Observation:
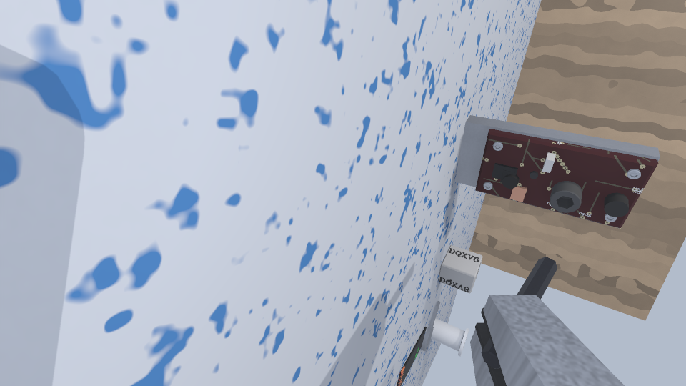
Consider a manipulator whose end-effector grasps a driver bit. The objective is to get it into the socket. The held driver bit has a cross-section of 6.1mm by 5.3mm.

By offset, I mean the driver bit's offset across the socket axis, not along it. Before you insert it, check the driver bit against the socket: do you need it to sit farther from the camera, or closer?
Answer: Farther

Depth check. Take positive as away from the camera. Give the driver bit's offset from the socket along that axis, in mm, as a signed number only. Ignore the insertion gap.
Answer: -2.3

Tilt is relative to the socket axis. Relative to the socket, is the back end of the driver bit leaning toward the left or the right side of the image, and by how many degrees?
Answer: Toward the left side, 11.3 degrees

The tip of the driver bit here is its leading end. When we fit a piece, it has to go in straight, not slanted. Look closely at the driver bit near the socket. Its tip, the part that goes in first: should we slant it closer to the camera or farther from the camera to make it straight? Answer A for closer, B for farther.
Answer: A

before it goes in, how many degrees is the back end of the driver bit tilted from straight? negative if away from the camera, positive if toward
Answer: +3.3°

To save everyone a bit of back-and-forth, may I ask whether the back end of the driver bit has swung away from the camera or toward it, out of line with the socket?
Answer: Toward

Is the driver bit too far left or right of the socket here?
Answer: left
